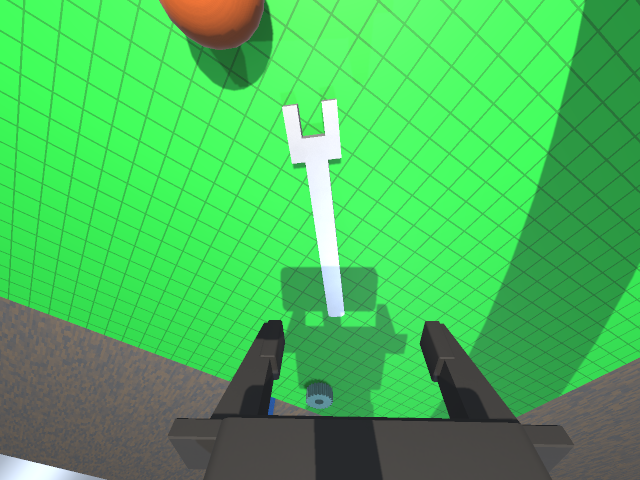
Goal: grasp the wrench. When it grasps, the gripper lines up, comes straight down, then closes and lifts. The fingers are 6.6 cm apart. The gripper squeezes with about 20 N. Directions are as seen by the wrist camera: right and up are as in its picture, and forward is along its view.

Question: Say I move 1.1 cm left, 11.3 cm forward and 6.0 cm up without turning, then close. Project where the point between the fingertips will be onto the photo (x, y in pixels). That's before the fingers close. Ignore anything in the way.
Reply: (324, 222)

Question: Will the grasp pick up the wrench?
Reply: Yes
